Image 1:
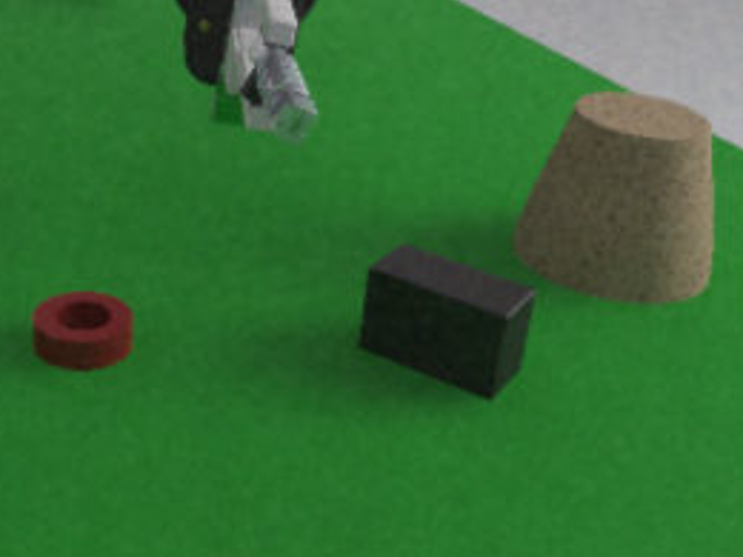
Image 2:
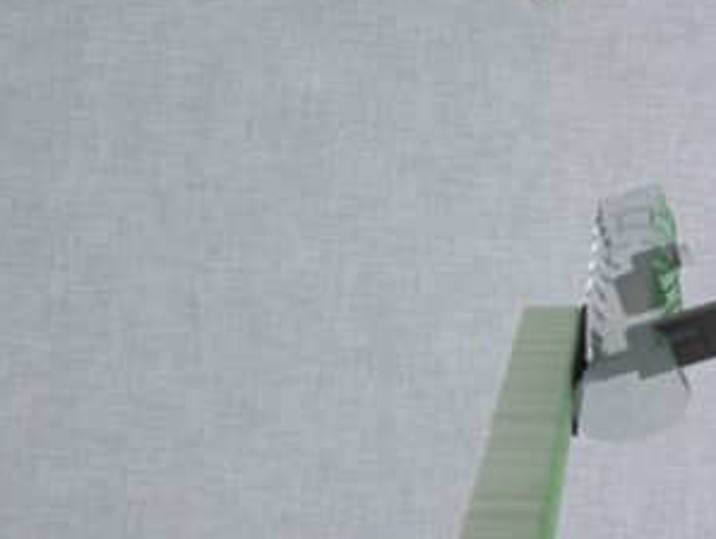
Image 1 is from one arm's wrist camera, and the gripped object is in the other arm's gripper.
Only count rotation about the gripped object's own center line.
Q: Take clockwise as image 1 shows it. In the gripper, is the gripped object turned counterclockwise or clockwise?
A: clockwise
